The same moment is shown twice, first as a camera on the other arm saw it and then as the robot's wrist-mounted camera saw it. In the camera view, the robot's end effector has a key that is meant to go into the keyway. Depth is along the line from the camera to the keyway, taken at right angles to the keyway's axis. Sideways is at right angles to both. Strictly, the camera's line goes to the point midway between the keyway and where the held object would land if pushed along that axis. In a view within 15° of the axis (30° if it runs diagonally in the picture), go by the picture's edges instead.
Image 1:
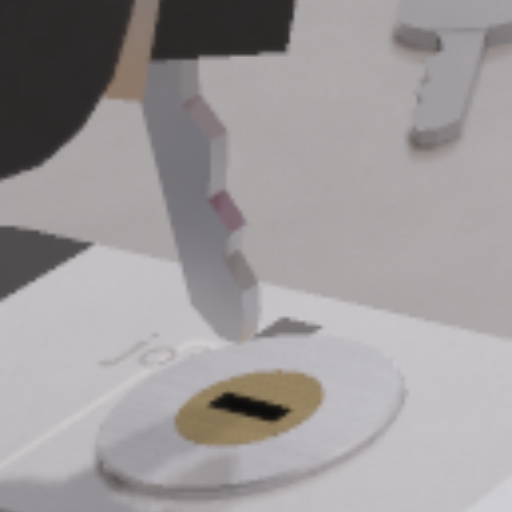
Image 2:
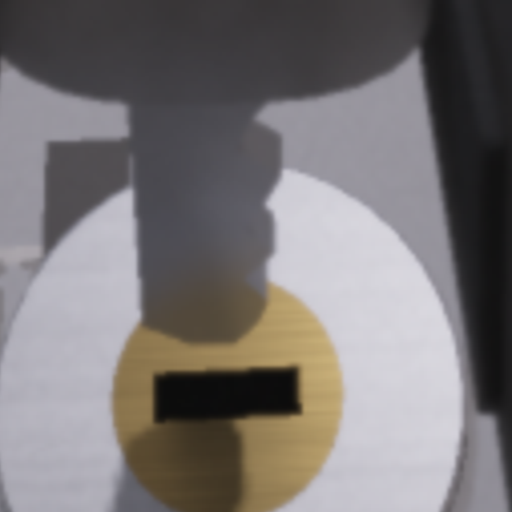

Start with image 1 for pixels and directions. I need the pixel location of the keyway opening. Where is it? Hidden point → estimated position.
[250, 407]
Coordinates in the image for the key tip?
[238, 335]
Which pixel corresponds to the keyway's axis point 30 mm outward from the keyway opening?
[166, 129]
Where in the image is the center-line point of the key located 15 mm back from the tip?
[205, 199]
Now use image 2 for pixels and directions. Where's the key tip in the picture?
[213, 324]
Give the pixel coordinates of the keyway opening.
[227, 394]
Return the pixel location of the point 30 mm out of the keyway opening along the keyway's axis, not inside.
[187, 182]
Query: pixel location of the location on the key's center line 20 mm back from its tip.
[211, 177]
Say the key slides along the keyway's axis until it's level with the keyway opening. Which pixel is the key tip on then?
[222, 371]
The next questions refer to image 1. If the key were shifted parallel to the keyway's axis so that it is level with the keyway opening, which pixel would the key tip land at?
[257, 400]
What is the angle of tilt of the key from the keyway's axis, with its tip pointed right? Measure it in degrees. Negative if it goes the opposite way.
-3
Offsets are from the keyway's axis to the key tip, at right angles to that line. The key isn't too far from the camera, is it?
Yes, it is.
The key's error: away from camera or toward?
Away from the camera.
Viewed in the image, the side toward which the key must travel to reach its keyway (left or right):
Left
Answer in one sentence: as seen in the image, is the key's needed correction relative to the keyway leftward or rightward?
Its needed correction is leftward.
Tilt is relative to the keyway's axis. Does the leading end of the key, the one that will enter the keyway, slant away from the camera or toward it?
away
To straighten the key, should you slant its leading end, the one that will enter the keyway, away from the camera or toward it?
toward
